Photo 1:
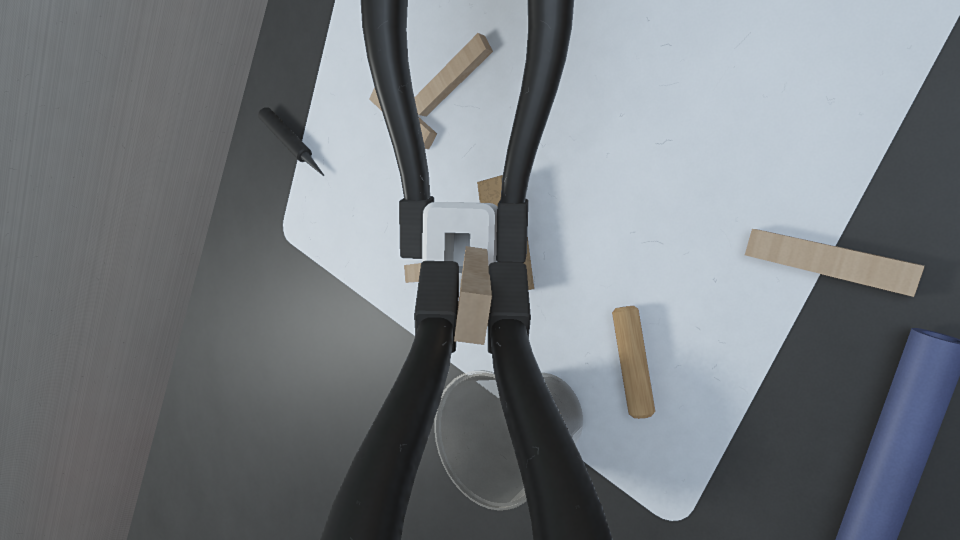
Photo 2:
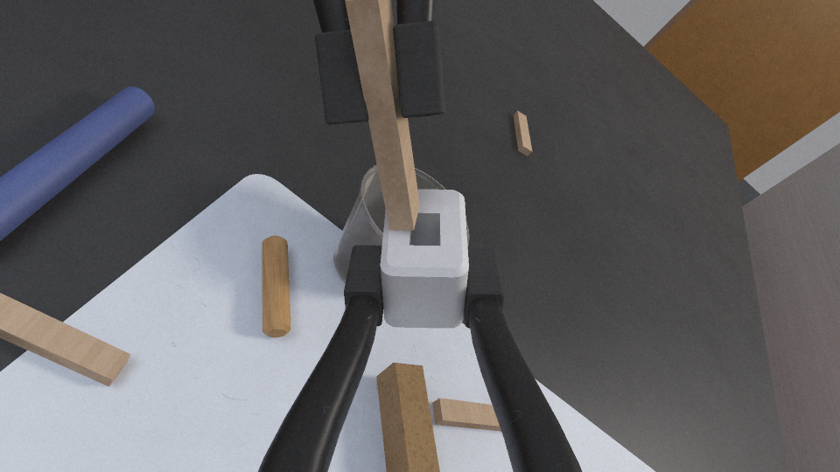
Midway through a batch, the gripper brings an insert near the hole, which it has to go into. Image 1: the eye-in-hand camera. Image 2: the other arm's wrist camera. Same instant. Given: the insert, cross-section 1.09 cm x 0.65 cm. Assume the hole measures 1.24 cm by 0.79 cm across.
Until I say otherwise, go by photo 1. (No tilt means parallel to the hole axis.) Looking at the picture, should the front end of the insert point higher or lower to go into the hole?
lower
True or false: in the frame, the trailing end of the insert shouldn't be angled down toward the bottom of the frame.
True
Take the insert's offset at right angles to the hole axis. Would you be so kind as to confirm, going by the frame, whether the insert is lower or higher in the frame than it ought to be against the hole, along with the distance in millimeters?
Lower, 3.5 mm
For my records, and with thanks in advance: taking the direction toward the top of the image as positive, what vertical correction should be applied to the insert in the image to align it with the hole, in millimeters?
+3.5 mm
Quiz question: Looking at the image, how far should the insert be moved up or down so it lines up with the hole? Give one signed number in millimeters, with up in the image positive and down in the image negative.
+3.5 mm
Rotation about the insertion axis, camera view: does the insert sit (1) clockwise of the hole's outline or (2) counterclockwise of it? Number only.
1
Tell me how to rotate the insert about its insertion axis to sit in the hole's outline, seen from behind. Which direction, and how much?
Counterclockwise, 7 degrees
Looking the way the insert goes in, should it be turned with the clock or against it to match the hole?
Against it
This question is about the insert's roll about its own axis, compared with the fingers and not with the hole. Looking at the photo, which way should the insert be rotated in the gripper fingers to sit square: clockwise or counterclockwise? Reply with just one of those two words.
counterclockwise
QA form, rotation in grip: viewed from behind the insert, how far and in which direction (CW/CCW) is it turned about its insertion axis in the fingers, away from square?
7° CW
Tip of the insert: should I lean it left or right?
Right.
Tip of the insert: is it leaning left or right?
Left.
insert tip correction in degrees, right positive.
7
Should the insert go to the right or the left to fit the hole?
It should go to the left.
